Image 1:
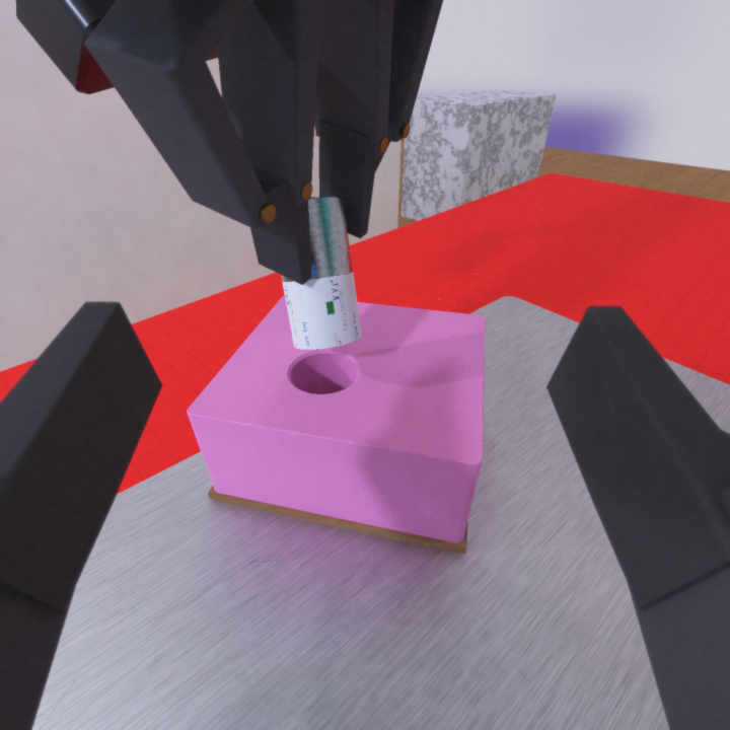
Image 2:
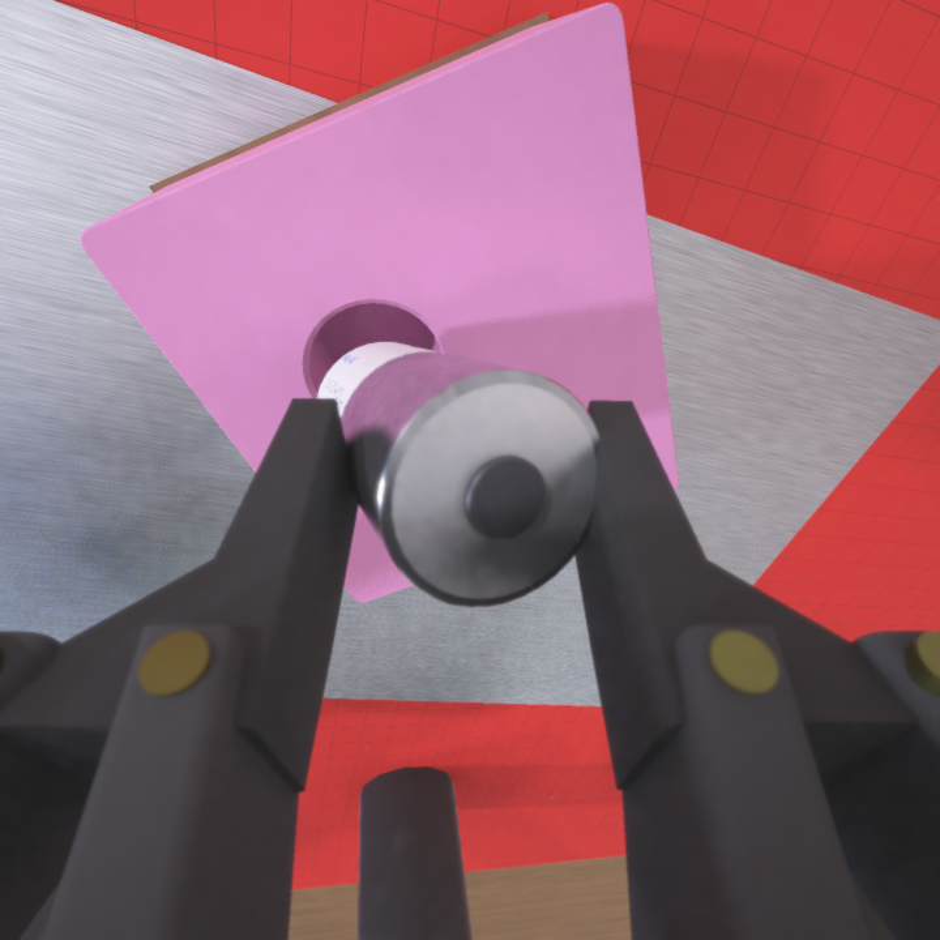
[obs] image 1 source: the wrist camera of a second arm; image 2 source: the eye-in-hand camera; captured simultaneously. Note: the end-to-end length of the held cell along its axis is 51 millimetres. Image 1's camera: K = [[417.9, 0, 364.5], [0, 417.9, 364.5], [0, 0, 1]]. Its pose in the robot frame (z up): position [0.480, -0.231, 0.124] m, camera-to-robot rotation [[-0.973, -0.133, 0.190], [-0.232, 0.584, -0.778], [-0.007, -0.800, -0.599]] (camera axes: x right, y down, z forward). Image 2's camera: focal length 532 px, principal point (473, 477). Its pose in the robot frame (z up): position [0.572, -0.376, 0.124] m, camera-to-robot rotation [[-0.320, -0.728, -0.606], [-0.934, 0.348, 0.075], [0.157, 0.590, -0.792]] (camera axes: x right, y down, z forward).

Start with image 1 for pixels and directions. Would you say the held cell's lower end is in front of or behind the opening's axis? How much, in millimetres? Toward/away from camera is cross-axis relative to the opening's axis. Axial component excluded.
In front, 0.3 mm

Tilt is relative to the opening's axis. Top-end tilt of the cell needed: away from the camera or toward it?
The top end needs tilting 22.4° toward the camera.

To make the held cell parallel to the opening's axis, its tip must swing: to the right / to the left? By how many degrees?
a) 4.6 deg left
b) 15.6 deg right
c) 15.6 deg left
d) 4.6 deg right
a

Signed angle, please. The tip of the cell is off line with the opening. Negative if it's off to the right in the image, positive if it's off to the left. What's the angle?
-4.6°
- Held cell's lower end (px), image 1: (328, 341)
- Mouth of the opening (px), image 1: (324, 370)
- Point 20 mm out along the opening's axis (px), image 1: (320, 327)
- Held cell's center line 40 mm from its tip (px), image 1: (310, 232)
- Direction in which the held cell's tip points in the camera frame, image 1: [0.13, 0.96, 0.26]
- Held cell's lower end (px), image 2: (386, 413)
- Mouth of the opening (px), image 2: (377, 371)
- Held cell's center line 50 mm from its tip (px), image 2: (502, 496)
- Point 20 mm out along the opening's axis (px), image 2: (379, 420)
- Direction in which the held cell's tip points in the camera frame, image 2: [-0.38, -0.28, 0.88]
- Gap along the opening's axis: 13.8 mm
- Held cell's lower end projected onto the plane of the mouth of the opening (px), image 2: (385, 380)
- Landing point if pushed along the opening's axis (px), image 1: (330, 370)

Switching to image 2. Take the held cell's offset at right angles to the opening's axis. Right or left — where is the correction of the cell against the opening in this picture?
Left
